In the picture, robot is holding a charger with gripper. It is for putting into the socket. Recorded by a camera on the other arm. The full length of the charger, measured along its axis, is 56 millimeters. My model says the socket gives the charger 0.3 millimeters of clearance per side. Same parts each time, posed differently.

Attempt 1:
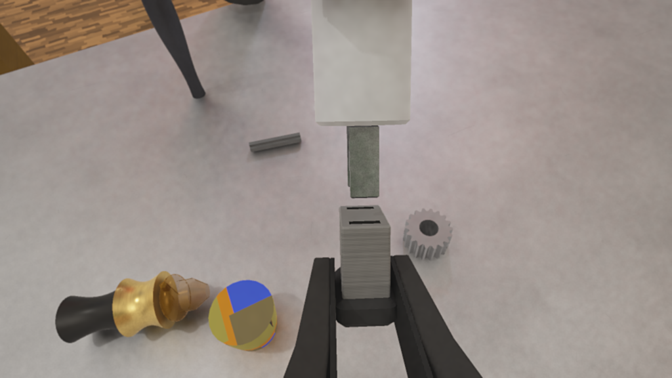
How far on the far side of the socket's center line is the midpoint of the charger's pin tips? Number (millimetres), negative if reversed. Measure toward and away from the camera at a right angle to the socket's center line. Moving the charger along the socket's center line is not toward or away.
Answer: 0.0

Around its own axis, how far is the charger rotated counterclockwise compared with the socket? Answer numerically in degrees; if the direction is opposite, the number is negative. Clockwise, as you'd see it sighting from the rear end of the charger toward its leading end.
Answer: 0

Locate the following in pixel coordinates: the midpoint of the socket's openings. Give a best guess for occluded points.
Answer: (362, 214)

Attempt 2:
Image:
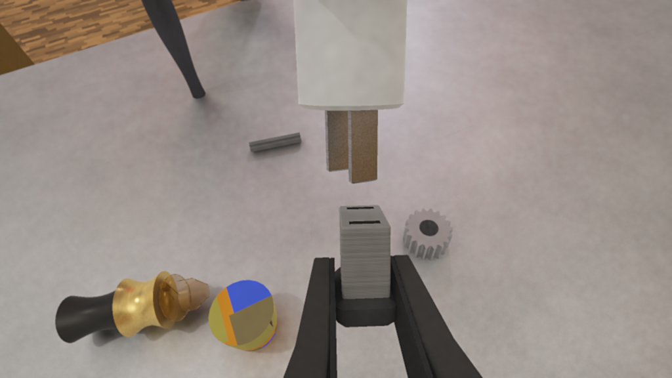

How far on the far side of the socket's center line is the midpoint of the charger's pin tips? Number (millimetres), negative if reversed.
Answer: -0.2

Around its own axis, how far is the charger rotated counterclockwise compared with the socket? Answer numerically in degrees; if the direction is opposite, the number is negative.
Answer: +23

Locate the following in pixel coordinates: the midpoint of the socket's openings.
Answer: (362, 214)

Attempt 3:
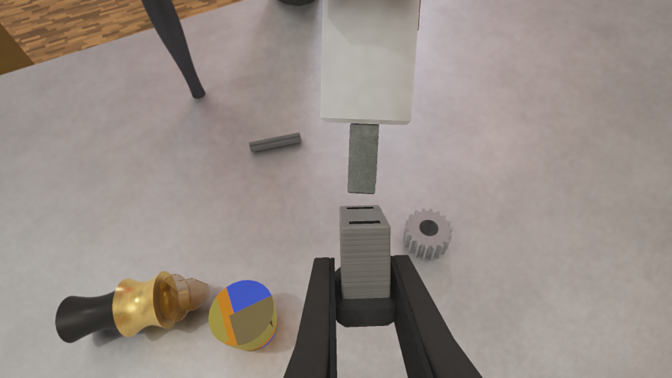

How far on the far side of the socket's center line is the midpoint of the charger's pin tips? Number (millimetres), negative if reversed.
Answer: +3.1

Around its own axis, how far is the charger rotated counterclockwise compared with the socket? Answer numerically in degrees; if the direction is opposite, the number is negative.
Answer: -8

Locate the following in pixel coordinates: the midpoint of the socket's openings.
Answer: (362, 214)

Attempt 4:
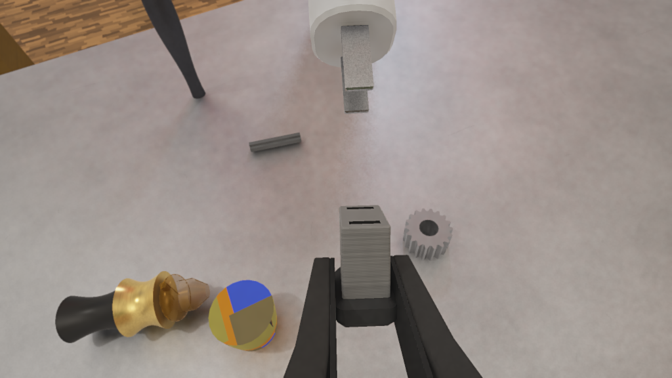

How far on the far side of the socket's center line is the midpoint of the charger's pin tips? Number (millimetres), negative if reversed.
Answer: +4.4

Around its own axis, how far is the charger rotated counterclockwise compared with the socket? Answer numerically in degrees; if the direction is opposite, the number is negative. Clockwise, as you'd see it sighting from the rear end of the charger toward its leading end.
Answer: 0

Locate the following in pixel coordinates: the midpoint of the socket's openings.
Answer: (362, 214)

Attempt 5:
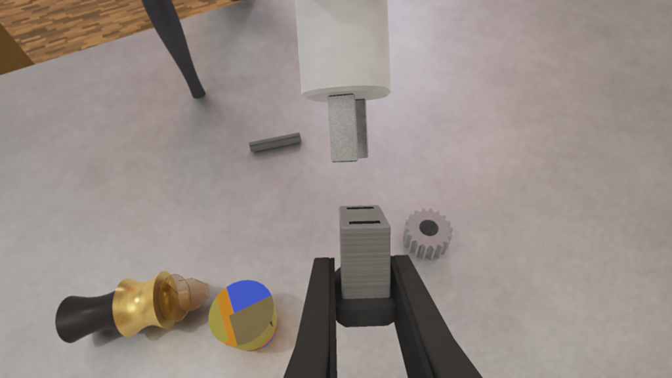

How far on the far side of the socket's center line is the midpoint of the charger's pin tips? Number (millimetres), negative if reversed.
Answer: +7.7

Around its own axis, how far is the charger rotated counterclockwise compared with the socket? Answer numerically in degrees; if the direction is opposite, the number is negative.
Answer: -17

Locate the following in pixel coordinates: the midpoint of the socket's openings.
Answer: (362, 214)
